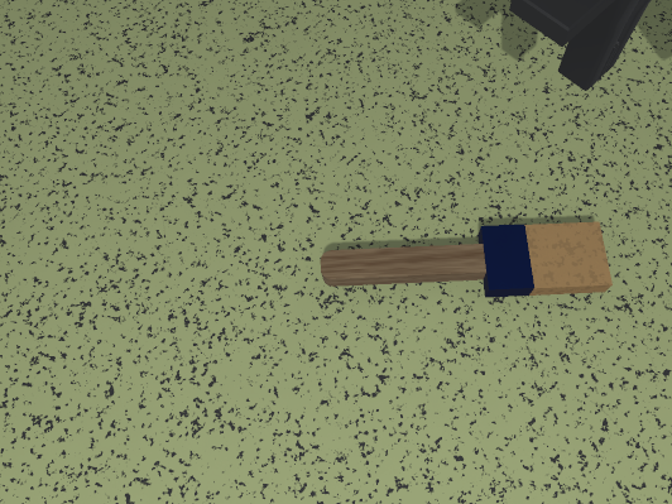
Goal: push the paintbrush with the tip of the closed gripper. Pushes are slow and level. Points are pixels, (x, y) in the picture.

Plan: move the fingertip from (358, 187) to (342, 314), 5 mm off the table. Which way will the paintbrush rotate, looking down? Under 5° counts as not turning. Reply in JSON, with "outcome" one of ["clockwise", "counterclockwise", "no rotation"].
{"outcome": "counterclockwise"}
